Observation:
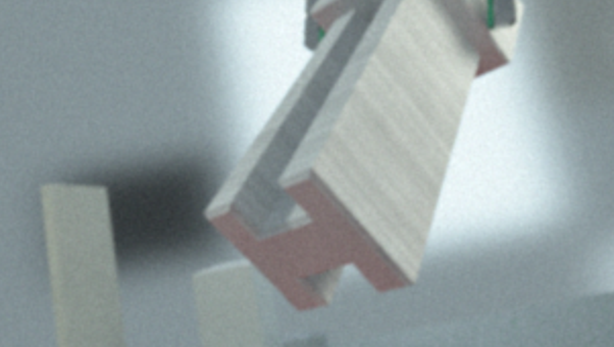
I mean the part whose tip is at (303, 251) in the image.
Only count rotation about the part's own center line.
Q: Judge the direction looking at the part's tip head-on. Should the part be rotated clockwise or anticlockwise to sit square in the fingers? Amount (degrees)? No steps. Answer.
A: clockwise, 22°
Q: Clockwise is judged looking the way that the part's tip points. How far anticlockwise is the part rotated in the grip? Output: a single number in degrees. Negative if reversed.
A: -22
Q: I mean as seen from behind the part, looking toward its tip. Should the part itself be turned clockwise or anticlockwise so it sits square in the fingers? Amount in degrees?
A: anticlockwise, 22°
